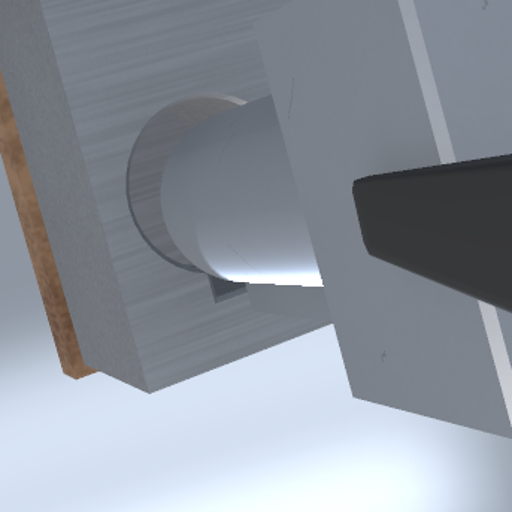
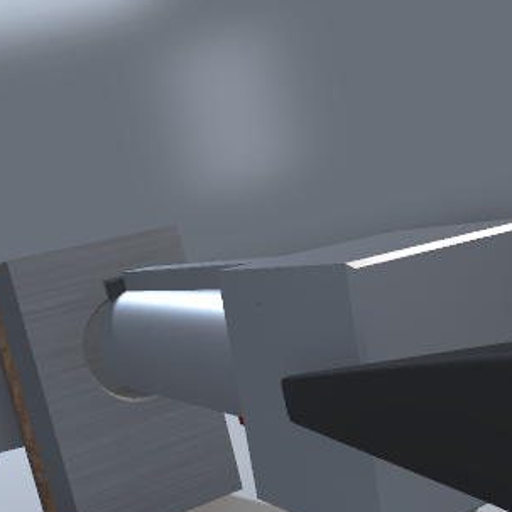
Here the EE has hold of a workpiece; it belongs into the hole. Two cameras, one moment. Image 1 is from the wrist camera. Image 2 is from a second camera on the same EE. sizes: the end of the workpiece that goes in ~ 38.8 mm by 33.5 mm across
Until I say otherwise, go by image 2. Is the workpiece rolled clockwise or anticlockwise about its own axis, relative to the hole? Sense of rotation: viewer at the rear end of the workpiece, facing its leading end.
Clockwise
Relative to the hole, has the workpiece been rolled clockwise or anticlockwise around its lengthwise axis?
Clockwise
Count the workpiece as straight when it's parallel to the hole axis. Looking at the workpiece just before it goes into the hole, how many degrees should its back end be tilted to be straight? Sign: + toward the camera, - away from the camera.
+5°
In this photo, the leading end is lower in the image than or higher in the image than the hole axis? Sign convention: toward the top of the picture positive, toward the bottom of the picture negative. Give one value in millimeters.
2.5
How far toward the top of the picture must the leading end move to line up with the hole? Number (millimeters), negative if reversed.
-2.5
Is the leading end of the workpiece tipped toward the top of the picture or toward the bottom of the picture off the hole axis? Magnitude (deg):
Up, 4°
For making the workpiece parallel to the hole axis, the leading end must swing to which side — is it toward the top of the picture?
No
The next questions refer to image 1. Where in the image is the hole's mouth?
(211, 182)
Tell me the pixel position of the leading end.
(241, 195)
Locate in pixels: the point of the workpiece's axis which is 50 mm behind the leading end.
(341, 181)
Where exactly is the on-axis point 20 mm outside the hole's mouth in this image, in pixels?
(252, 183)
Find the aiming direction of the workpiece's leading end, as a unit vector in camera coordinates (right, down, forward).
[-0.33, 0.08, 0.94]
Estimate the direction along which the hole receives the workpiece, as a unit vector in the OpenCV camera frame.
[-0.42, 0.02, 0.91]
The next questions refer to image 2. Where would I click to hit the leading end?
(147, 338)
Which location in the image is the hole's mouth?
(137, 346)
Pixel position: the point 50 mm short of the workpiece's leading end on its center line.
(228, 347)
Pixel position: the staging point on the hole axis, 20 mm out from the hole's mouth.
(157, 346)
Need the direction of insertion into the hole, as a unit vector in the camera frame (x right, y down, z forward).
[-0.43, -0.02, 0.90]
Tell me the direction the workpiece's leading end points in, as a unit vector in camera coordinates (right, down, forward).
[-0.51, -0.08, 0.86]
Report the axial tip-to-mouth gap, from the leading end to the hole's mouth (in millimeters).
12.9 mm
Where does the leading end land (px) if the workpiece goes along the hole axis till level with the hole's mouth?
(134, 338)
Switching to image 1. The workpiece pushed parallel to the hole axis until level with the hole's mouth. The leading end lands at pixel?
(216, 195)
